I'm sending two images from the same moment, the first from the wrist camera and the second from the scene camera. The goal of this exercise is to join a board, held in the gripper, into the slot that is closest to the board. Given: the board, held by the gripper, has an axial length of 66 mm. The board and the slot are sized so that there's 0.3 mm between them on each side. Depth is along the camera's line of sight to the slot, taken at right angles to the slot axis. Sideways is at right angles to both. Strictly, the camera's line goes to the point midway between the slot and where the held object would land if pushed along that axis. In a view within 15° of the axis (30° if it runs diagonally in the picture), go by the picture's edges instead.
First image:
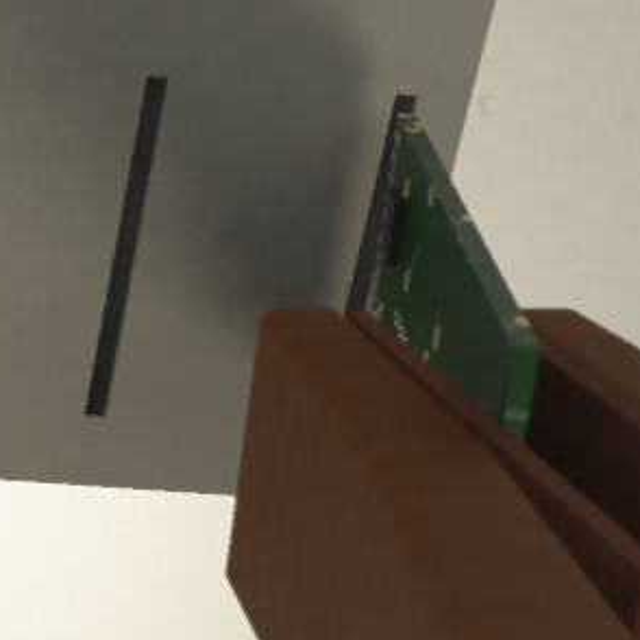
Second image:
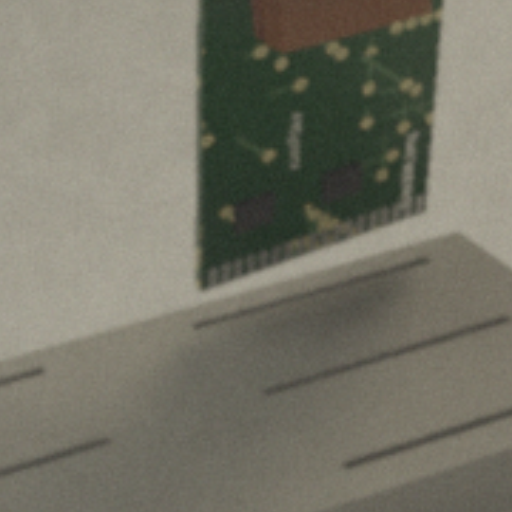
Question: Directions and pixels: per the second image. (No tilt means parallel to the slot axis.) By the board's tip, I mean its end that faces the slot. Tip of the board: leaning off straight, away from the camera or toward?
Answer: Away

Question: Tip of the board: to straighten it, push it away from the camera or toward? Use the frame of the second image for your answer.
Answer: Toward

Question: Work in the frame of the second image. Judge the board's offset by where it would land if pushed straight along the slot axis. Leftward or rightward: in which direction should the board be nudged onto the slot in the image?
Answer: Leftward

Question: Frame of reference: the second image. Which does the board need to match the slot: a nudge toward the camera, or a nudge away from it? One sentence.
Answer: It needs a nudge away from the camera.

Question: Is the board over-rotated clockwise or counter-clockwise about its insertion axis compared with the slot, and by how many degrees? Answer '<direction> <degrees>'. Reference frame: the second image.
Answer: counter-clockwise 4

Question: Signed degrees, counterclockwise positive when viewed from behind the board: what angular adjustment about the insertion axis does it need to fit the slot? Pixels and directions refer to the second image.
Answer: -4

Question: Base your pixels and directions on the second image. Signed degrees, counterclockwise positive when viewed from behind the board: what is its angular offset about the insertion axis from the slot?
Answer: +4

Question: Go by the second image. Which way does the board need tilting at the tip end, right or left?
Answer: Right

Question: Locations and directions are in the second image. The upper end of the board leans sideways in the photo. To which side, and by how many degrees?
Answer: Right, 7°

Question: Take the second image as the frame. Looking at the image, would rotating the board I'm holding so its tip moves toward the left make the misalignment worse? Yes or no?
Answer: Yes
